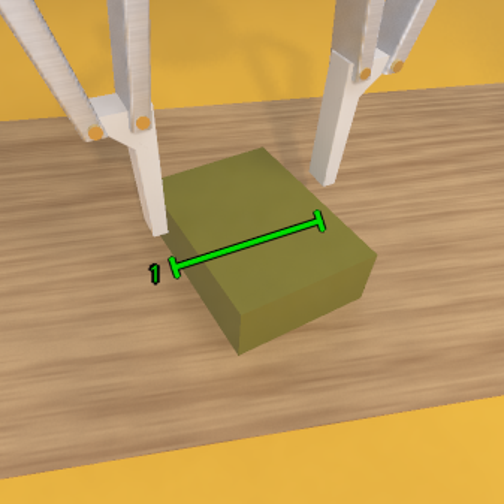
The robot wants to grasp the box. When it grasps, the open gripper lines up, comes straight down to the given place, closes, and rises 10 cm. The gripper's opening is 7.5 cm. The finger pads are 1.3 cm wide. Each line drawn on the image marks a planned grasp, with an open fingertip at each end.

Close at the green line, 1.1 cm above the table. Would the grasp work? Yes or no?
Yes
